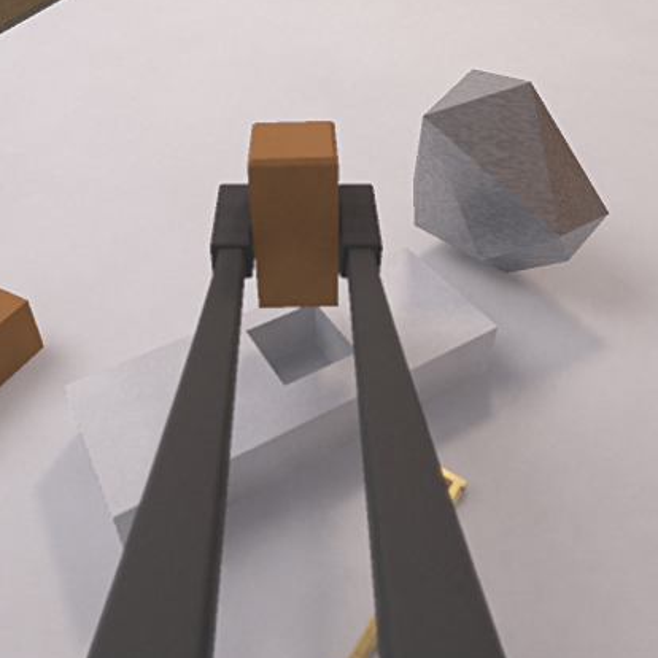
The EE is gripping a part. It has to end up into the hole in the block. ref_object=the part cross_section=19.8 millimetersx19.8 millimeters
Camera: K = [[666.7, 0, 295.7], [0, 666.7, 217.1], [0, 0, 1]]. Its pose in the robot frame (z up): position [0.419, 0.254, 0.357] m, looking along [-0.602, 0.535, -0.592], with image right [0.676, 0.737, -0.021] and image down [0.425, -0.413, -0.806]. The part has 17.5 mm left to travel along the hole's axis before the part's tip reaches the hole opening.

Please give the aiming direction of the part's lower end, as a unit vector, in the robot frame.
[0.03, -0.01, -1.00]

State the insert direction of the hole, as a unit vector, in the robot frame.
[0.00, 0.00, -1.00]

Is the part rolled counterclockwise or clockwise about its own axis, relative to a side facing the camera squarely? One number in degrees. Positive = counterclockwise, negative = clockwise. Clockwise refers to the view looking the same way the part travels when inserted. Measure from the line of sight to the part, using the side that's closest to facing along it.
-1

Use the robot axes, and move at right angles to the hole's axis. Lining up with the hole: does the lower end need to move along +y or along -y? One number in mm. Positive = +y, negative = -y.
-2

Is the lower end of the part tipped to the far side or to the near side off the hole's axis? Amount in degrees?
2 deg to the near side

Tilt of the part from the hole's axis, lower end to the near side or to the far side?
Near side

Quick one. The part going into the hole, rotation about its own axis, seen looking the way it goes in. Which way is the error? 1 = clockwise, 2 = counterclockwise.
1

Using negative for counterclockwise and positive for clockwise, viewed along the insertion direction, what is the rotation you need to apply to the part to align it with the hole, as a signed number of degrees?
-30°

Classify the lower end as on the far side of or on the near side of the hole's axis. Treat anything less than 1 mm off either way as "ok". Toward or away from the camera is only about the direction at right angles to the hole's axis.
Far side

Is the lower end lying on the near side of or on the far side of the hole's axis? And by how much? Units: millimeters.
3 mm to the far side

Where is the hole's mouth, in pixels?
(300, 341)

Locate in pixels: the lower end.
(298, 285)

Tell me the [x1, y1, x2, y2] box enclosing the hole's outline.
[245, 301, 358, 386]

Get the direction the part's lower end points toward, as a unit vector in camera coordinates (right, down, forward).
[0.03, 0.82, 0.57]

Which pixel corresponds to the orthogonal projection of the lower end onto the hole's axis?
(299, 294)

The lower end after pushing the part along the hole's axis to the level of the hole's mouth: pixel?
(299, 332)
